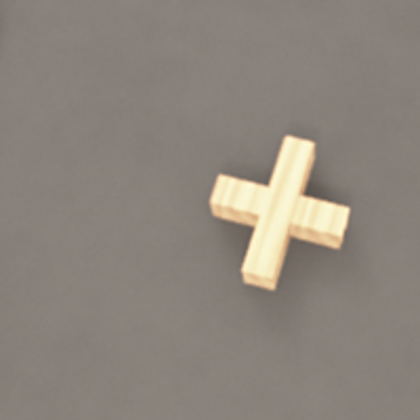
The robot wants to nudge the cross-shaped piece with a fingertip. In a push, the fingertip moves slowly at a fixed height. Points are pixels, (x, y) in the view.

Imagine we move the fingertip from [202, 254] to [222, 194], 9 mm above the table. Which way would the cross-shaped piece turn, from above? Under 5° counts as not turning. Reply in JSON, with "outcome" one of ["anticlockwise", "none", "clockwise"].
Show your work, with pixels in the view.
In the view, it goes mostly up.
The center of mass is at [279, 212].
The push's line passes left of the center of mass.
Pushing up, left of the center of mass, turns it clockwise.
Answer: {"outcome": "clockwise"}
